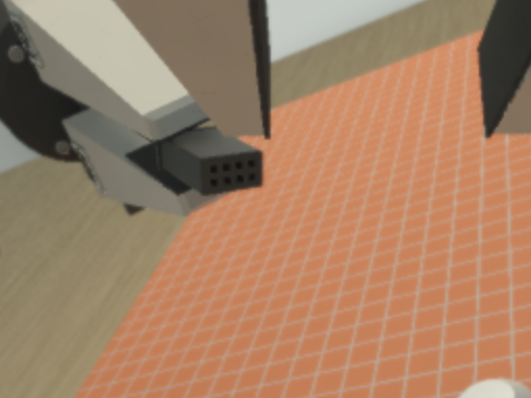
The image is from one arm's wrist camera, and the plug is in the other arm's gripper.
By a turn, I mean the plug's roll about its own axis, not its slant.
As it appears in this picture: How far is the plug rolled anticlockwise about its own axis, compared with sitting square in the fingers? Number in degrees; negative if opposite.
-18
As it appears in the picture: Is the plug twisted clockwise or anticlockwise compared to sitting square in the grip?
Clockwise
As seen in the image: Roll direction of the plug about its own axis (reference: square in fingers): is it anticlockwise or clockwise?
Clockwise
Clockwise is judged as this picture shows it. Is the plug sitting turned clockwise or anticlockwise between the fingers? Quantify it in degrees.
18° clockwise
